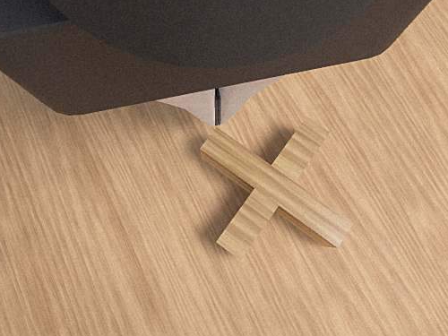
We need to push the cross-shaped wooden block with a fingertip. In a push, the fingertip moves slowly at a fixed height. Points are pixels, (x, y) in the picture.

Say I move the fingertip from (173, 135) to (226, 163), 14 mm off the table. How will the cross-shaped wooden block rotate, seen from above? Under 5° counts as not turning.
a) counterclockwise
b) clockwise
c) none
c
